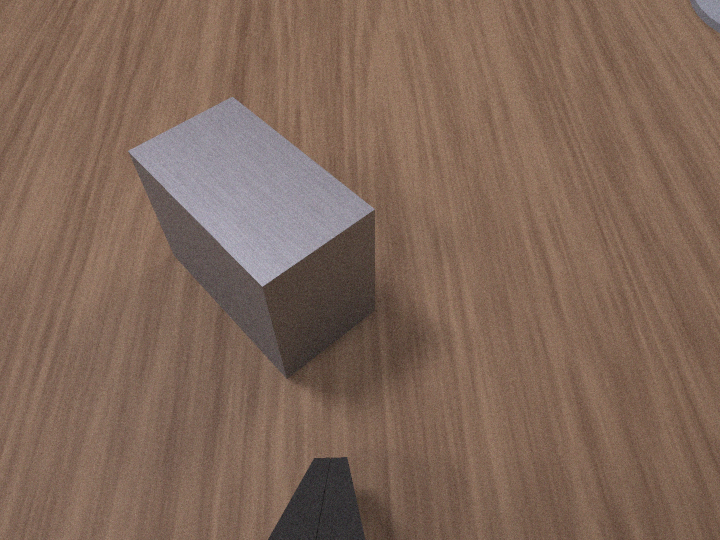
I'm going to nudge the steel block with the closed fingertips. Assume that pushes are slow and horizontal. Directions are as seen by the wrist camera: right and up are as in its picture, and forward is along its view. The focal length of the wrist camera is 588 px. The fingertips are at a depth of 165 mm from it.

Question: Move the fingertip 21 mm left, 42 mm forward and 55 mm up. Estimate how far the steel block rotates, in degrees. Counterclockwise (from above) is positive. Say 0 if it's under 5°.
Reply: 0

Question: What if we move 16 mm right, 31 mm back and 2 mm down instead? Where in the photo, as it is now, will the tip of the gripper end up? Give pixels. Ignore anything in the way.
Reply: (393, 539)
